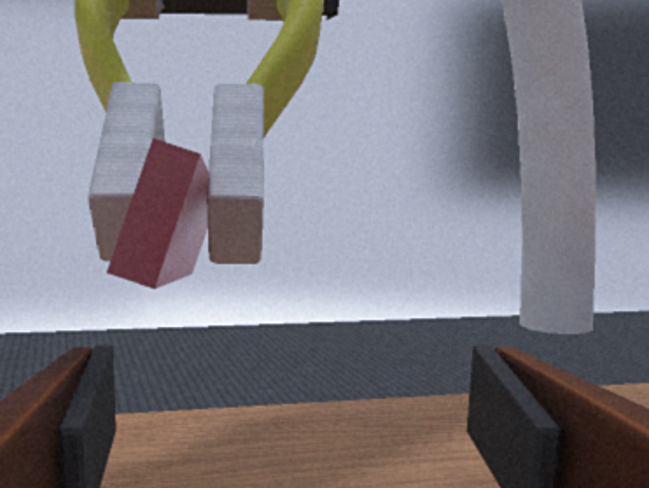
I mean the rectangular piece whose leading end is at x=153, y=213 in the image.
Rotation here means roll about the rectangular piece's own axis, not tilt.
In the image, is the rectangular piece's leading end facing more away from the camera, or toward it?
Toward

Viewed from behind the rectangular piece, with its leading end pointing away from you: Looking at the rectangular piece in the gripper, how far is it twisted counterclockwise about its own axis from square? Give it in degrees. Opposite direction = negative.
17.7

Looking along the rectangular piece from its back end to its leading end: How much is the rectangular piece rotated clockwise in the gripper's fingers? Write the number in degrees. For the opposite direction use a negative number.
-17.7
